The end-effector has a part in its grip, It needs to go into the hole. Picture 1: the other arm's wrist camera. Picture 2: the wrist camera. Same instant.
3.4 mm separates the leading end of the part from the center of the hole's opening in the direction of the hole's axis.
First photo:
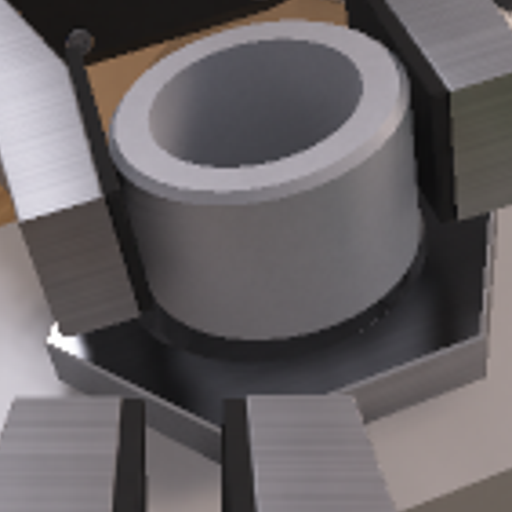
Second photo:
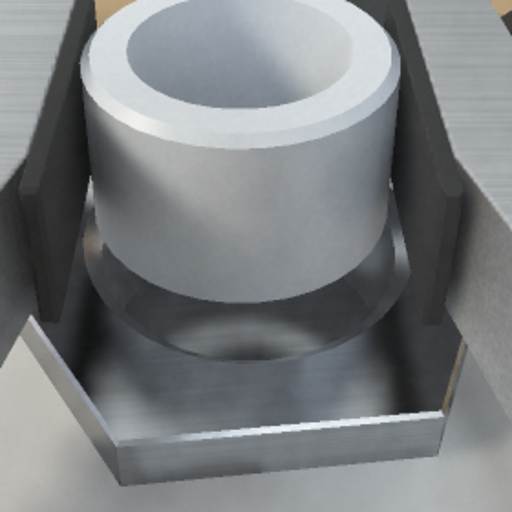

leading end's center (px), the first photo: [279, 242]
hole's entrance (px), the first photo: [272, 256]
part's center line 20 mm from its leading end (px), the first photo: [254, 103]
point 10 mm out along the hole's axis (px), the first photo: [259, 191]
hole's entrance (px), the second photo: [247, 228]
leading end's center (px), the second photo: [240, 195]
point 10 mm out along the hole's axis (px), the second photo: [248, 162]
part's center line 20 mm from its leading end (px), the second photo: [239, 49]
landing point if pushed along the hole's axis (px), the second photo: [240, 216]
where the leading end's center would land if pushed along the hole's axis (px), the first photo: [283, 263]
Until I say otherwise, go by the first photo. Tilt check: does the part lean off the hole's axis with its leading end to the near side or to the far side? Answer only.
far side
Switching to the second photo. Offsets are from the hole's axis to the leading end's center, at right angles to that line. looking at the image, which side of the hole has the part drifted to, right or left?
left
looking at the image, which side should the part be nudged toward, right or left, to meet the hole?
right
